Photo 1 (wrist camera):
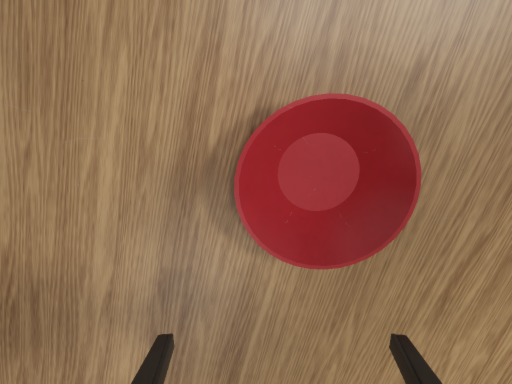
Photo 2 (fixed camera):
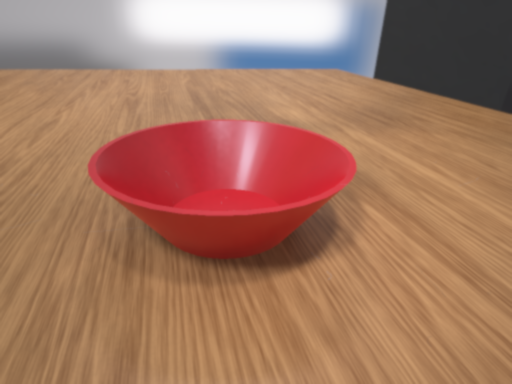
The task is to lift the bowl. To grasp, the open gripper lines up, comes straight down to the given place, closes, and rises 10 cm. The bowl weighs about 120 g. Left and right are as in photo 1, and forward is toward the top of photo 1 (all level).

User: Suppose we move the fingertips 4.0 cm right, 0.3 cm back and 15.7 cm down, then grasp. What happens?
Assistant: A finger hits the bowl on the way in.

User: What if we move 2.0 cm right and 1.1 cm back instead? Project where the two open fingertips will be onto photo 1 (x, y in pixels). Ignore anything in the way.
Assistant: (221, 359) and (431, 359)

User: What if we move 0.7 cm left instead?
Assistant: (157, 340) and (372, 340)

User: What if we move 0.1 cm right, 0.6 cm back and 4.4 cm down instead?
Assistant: (193, 289) and (362, 289)
